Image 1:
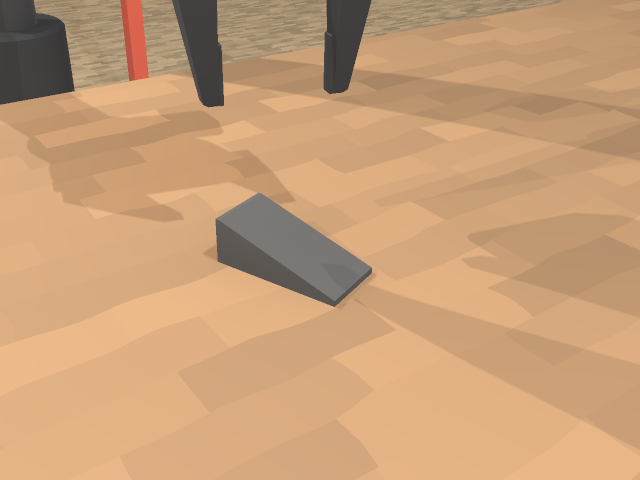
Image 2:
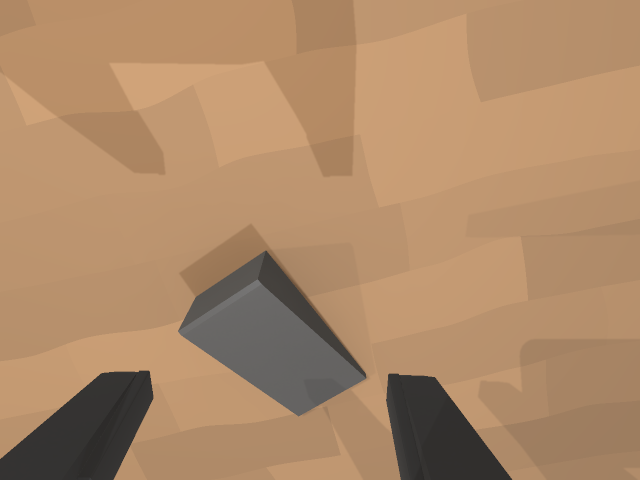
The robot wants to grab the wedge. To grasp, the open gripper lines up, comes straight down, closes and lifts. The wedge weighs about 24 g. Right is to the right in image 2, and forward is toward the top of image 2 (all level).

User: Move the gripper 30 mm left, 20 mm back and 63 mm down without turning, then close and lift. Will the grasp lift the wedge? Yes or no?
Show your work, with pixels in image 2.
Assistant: Open fingertips: [135, 310] and [274, 312]
Their height above the table: 6 mm
Way in: a finger hits the wedge at [273, 321].
Answer: No

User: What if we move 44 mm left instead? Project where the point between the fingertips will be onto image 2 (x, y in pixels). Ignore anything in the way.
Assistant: [58, 384]

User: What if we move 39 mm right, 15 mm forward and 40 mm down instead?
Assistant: [424, 244]

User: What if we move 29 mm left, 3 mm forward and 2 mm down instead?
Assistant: [131, 366]

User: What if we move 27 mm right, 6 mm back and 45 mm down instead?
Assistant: [373, 304]
